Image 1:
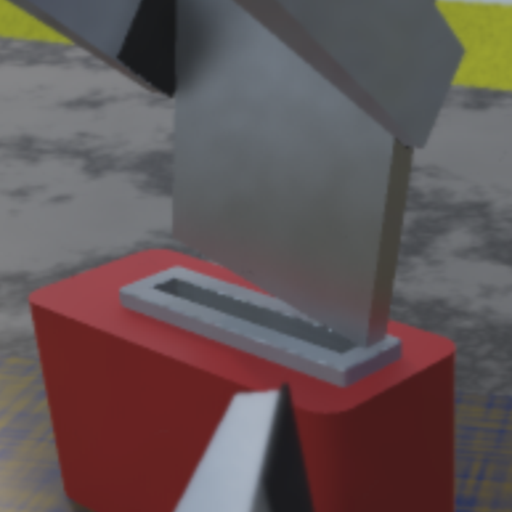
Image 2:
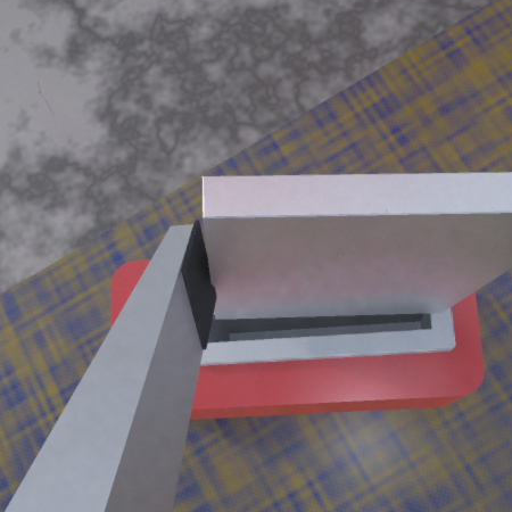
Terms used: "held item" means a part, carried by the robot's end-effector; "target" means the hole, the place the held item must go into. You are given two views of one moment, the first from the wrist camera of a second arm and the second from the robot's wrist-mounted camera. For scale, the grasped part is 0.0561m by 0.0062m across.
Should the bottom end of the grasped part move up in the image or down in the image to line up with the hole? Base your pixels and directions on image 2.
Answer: down

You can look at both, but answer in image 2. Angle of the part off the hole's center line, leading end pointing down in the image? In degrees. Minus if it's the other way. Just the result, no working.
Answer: 0

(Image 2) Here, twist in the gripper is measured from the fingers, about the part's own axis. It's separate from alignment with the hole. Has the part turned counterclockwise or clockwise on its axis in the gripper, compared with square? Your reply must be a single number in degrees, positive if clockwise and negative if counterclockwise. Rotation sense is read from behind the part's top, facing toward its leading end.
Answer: 0

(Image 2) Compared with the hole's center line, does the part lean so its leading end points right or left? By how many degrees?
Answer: left, 11 deg

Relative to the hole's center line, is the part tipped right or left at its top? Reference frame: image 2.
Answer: right

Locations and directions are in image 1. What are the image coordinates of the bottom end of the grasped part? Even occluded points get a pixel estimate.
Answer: x=274, y=286

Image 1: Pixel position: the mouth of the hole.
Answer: x=252, y=312

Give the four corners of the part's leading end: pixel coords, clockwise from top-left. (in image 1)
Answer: x=172, y=237, x=193, y=229, x=385, y=339, x=365, y=350

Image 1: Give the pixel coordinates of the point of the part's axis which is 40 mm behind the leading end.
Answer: x=289, y=98

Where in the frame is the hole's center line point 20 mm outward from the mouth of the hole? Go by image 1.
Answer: x=244, y=219

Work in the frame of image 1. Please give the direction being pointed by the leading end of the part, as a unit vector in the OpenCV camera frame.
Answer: [-0.12, 0.76, 0.63]

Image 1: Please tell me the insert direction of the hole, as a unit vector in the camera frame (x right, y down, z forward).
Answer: [0.03, 0.85, 0.53]

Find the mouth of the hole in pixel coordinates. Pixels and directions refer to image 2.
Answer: x=316, y=321

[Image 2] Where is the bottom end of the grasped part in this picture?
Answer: x=329, y=304

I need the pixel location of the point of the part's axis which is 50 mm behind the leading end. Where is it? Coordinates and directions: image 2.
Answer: x=369, y=243

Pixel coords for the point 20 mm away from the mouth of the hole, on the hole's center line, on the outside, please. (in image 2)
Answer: x=309, y=306

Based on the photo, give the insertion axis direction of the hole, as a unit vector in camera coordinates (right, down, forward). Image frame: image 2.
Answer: [0.14, 0.23, 0.96]

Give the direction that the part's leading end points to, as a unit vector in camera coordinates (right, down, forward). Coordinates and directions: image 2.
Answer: [-0.06, 0.24, 0.97]

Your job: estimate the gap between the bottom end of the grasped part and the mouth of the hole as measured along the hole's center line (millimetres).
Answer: 5.7 mm

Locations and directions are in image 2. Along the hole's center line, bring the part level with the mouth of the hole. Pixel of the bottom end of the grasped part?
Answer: x=330, y=308

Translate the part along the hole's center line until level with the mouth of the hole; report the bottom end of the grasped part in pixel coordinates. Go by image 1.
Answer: x=276, y=312

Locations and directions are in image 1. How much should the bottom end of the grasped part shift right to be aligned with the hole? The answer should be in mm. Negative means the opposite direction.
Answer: -5.0

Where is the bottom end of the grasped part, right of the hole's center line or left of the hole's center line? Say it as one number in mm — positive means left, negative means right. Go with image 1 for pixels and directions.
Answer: -5.0
